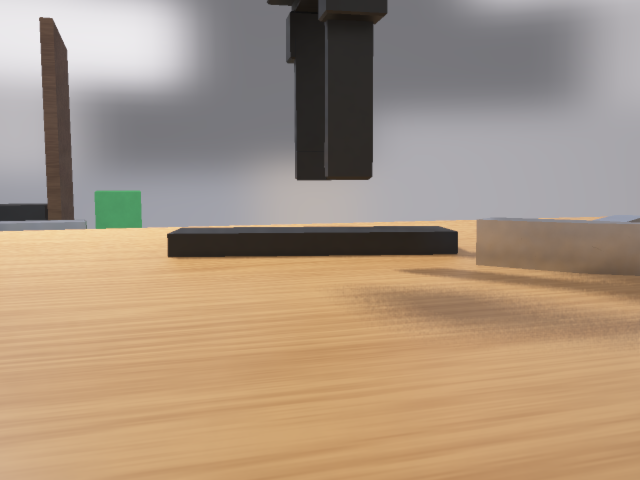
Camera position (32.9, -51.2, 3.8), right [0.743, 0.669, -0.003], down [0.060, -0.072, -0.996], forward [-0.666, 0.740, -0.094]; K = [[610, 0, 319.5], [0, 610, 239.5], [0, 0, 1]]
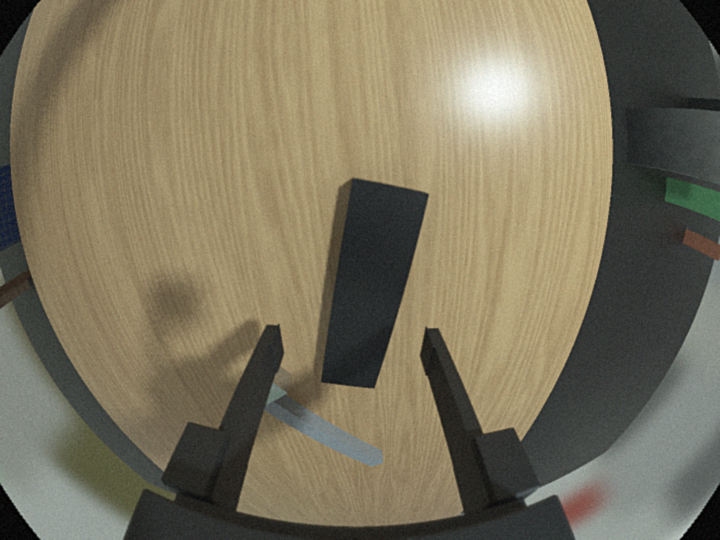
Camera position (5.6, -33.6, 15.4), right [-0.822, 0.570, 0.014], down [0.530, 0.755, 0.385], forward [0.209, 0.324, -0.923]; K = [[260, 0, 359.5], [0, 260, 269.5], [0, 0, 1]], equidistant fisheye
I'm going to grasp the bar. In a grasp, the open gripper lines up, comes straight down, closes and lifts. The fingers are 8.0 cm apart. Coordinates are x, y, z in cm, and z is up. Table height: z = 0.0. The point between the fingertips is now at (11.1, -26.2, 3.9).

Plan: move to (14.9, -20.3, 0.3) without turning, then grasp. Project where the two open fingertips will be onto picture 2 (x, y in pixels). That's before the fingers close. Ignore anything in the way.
(307, 378) and (403, 379)

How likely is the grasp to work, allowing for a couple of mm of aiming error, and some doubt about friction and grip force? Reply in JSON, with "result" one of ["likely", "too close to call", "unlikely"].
{"result": "likely"}
